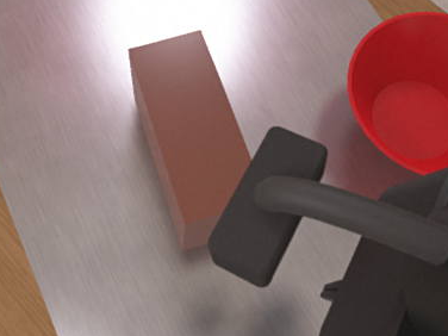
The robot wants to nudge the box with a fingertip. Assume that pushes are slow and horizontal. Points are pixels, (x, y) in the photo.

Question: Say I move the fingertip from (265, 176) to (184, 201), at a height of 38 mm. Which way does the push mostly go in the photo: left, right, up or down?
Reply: left

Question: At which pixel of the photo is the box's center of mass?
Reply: (191, 142)

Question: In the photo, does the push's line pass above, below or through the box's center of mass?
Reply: Below it

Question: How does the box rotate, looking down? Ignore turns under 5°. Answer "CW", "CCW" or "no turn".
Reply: CW
